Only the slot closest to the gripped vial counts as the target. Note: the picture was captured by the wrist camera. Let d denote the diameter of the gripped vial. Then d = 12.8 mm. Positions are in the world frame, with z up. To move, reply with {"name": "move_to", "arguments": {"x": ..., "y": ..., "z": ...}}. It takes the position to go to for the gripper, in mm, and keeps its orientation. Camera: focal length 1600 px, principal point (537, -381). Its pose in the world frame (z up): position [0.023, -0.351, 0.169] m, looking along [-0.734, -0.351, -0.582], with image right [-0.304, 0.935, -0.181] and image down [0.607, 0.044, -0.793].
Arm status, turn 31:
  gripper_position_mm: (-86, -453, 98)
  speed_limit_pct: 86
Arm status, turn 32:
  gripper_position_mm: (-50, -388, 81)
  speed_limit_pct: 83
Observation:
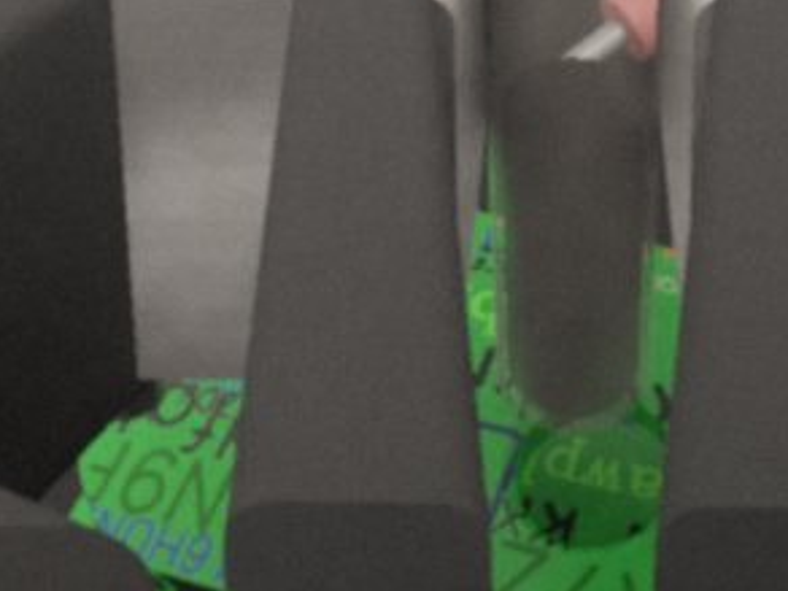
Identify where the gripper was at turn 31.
(-86, -453, 98)
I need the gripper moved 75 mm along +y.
{"name": "move_to", "arguments": {"x": -50, "y": -313, "z": 81}}
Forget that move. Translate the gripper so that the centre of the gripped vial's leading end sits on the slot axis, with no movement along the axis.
{"name": "move_to", "arguments": {"x": -50, "y": -388, "z": 81}}
